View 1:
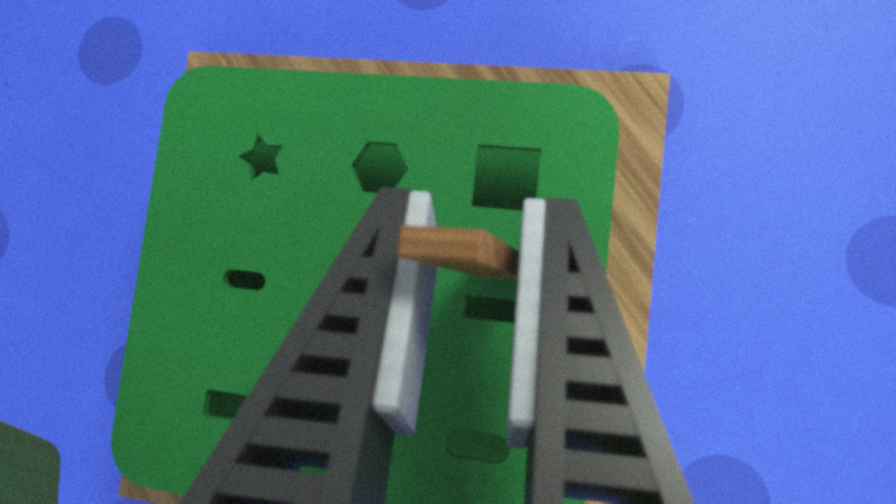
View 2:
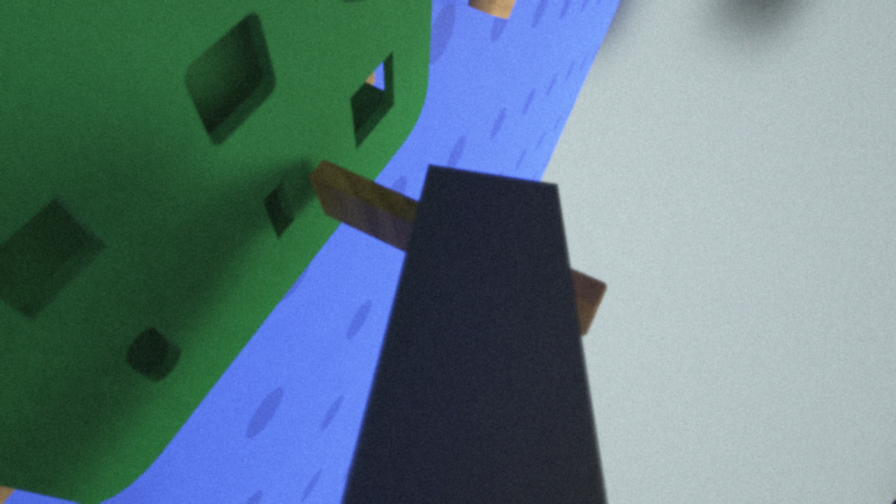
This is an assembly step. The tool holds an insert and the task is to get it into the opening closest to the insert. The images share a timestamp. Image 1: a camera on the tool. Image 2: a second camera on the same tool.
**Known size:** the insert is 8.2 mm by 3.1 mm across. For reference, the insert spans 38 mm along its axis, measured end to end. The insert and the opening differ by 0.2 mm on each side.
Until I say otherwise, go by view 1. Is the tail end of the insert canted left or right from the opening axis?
Left
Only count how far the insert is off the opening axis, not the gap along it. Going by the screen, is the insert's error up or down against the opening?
The error is up on the screen.
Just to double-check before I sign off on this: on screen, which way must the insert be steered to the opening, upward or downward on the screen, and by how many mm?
Downward, 6 mm
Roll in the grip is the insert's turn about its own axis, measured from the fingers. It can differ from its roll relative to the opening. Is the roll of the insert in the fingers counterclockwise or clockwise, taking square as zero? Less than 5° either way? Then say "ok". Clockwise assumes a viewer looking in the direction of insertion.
ok
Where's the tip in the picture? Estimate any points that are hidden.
(506, 268)
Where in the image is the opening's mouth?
(491, 309)
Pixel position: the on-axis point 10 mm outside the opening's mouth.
(485, 309)
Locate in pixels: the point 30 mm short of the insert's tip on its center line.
(459, 250)
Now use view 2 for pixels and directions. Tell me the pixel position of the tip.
(322, 187)
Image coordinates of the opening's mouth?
(280, 211)
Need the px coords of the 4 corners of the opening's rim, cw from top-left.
(282, 179), (294, 219), (277, 239), (263, 201)
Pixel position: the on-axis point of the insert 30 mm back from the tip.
(532, 282)
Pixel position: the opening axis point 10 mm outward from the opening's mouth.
(348, 247)
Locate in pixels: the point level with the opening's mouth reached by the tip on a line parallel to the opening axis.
(313, 182)
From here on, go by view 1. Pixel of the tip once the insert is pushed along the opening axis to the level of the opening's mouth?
(507, 269)
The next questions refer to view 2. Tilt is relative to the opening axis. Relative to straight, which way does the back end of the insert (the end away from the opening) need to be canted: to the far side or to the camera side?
Far side
